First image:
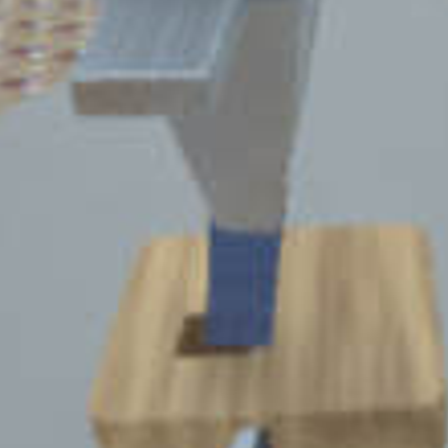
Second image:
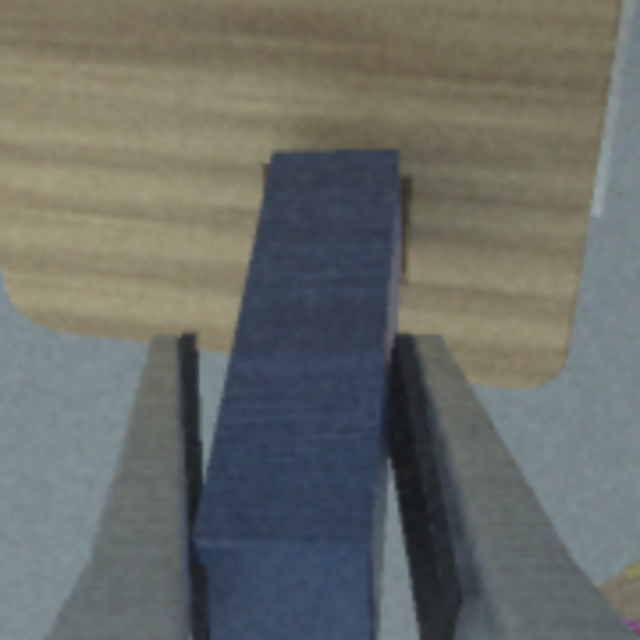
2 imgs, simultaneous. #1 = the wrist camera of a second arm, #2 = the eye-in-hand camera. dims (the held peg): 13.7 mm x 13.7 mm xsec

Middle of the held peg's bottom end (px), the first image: (239, 325)
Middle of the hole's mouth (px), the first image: (216, 332)
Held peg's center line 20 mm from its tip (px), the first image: (244, 247)
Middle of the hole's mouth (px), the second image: (336, 226)
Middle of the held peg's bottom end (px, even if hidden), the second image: (338, 202)
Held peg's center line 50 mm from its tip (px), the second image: (299, 508)
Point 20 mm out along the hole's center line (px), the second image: (303, 350)
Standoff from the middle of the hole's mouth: 1.9 mm
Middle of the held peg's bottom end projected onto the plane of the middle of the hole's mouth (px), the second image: (341, 191)
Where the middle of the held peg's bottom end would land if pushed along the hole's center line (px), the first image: (240, 332)

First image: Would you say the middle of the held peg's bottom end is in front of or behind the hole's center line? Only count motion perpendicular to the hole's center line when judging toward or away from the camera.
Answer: In front

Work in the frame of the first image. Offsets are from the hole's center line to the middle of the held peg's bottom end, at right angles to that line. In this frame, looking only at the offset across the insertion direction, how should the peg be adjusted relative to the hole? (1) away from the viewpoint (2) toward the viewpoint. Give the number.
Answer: 1

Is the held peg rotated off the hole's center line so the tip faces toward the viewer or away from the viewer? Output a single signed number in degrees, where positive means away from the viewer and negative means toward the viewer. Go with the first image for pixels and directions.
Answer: 8

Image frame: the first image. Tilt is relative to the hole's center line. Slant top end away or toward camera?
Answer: away

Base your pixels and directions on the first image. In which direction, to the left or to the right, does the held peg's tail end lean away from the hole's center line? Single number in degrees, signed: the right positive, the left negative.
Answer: 8

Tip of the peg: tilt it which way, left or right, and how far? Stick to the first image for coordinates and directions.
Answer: 8° to the right
